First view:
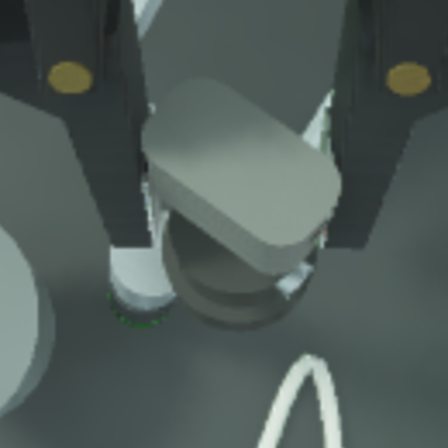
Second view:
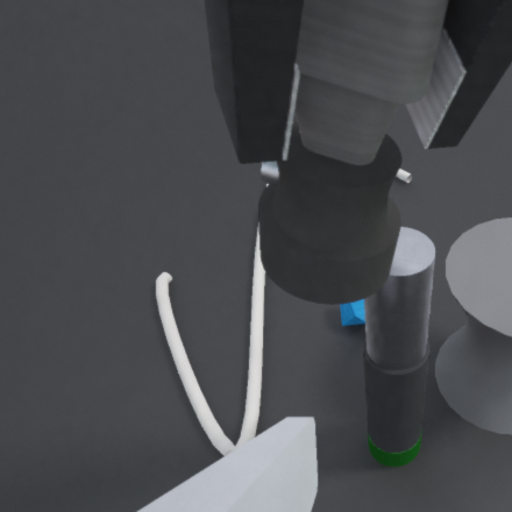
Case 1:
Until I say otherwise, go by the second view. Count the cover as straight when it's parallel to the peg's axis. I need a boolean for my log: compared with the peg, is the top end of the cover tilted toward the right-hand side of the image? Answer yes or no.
yes

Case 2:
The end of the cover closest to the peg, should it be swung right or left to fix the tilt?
It should be swung right.

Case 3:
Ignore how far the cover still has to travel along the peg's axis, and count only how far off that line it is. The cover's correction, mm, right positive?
16 mm

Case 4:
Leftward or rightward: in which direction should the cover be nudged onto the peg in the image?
Rightward

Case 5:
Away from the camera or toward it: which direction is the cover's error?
Toward the camera.

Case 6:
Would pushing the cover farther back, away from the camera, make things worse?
No

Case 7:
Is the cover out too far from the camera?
No

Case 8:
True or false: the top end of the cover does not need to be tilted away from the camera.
False

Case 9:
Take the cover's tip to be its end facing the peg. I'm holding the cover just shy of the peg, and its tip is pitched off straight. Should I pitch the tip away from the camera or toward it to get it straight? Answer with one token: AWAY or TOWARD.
TOWARD

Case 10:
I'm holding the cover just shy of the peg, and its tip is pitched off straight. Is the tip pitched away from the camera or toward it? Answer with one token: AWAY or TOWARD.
AWAY
